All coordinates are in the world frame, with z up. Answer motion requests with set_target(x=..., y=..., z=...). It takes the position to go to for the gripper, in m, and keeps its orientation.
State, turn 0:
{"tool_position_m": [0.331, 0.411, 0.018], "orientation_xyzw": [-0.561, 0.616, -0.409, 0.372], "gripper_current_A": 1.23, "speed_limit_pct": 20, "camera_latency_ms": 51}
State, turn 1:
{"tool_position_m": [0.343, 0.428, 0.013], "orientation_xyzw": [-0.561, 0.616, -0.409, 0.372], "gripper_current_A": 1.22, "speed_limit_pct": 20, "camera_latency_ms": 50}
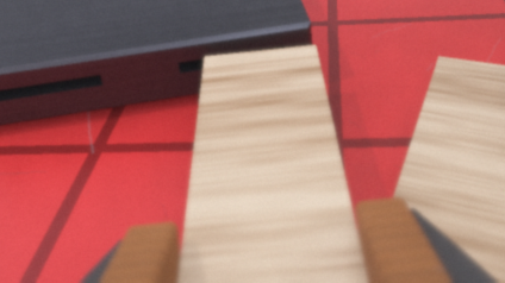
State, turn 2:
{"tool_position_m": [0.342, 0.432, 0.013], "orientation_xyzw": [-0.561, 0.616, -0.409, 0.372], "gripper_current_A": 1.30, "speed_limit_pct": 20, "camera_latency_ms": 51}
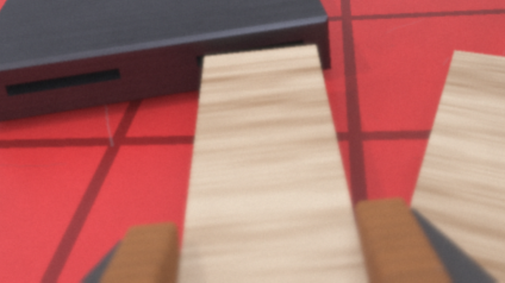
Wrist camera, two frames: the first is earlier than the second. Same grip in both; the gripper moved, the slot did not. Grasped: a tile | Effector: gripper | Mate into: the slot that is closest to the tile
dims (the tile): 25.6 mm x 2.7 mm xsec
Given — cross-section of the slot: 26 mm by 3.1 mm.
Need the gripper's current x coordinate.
0.342 m
